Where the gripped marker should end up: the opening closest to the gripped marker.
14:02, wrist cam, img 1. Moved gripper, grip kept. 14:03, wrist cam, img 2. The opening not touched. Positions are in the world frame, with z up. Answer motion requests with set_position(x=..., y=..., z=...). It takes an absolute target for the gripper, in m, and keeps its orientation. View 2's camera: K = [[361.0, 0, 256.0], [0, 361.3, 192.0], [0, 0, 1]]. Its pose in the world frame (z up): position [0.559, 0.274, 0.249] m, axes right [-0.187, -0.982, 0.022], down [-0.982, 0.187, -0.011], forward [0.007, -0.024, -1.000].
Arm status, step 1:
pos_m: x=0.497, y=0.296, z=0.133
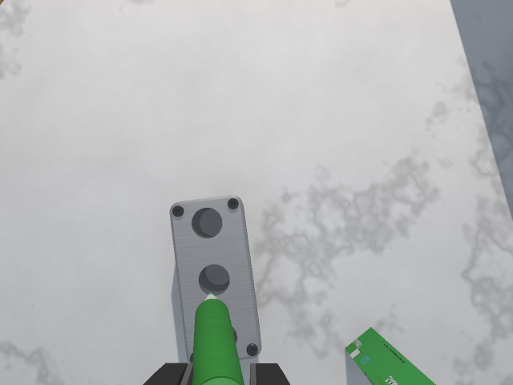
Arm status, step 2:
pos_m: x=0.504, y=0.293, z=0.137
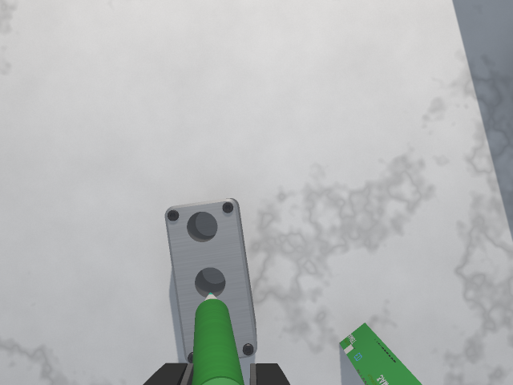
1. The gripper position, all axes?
x=0.504, y=0.293, z=0.137

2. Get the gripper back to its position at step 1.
set_position(x=0.497, y=0.296, z=0.133)

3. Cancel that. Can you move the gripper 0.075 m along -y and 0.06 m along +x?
set_position(x=0.564, y=0.218, z=0.137)
